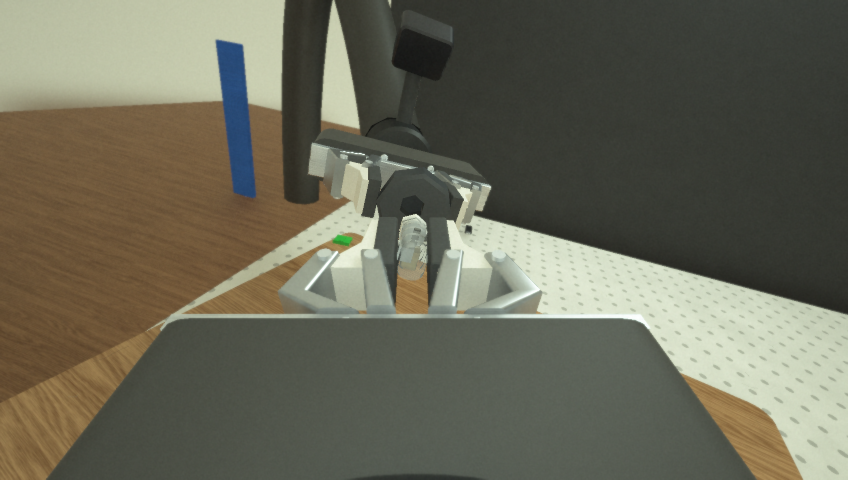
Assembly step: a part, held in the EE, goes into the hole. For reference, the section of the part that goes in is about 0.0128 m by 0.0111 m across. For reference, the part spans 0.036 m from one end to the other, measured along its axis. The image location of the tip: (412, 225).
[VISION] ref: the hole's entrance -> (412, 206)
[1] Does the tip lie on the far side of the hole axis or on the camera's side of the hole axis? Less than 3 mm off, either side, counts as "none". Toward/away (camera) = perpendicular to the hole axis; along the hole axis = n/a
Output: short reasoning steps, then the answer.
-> Tip at (412, 225), hole at (412, 206)
Gap along the axis ≈ 26.4 mm
Pushed straight in, it lands at (412, 206)
Its miss has a component of 0.9 px towards the camera
Scale that way ≈ 1.74 px/mm
Offset = 0.9 / 1.74 = 0.5 mm
Answer: none
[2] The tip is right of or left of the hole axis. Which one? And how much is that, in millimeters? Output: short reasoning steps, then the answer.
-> Tip at (412, 225), hole at (412, 206)
Gap along the axis ≈ 26.4 mm
Pushed straight in, it lands at (412, 206)
Its miss has a component of 0.9 px right
Scale that way ≈ 1.85 px/mm
Offset = 0.9 / 1.85 = 0.5 mm
Answer: Right, 0.5 mm
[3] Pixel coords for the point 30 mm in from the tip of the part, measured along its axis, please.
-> (412, 257)
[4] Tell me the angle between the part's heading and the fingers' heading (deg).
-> 9°
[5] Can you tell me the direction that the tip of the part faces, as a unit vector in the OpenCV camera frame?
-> [-0.03, -0.44, 0.90]
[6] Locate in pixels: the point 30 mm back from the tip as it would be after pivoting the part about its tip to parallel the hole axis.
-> (412, 257)
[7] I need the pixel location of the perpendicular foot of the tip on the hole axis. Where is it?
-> (411, 226)
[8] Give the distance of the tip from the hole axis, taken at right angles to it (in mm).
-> 0.7 mm
